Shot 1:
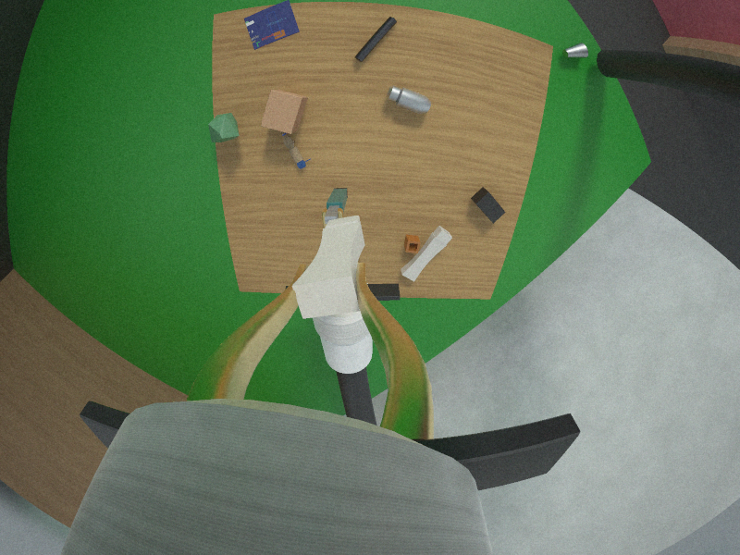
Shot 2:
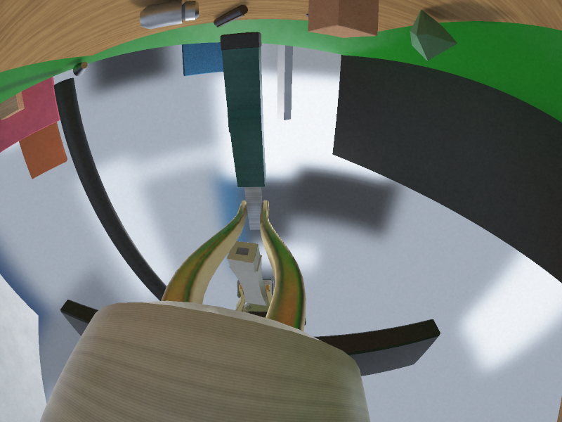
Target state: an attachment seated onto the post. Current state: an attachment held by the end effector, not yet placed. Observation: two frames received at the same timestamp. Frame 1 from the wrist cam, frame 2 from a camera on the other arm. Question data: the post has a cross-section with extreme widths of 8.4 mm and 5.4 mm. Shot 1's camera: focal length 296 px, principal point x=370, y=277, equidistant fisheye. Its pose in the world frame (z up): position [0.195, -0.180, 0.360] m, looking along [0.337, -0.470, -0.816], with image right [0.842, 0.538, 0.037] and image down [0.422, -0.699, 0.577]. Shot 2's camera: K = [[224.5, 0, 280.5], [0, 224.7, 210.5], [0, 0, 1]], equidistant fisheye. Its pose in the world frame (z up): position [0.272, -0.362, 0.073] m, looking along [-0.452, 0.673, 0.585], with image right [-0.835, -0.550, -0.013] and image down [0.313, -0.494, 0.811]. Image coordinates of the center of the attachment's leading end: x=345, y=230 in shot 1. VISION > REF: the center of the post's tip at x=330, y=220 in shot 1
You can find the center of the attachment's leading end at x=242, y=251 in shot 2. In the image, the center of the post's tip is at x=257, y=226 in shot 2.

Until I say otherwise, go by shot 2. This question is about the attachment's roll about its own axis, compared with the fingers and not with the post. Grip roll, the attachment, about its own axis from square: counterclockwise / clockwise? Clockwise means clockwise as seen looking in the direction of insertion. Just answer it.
Counterclockwise
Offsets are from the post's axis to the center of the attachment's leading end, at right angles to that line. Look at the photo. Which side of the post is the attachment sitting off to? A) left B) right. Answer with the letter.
A
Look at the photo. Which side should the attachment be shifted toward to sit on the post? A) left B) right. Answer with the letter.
B
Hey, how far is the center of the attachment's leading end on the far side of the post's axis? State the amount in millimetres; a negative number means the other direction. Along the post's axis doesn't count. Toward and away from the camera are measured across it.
+3.4
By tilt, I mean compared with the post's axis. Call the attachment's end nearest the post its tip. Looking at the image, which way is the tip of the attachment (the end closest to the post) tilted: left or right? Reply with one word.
left
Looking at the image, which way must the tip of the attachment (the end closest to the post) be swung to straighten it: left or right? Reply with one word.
right
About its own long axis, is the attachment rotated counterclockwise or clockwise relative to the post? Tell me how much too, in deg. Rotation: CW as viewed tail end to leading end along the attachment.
9° counterclockwise
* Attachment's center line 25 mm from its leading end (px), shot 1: x=342, y=243
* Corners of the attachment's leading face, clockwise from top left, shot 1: x=327, y=220, x=358, y=214, x=363, y=240, x=333, y=245
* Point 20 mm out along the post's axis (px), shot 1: x=327, y=228
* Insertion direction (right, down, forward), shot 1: [-0.02, -0.46, 0.89]
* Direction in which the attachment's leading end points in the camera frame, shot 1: [0.01, -0.44, 0.90]
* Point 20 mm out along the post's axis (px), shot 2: x=259, y=245
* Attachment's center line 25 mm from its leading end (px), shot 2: x=247, y=268
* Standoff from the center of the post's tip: 27.4 mm
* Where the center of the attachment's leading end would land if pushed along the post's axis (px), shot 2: x=237, y=225
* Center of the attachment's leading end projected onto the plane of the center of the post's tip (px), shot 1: x=347, y=218
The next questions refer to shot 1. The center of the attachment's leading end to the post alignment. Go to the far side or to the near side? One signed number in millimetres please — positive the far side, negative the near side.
+4.4
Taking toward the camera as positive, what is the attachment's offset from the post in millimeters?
4.4 mm
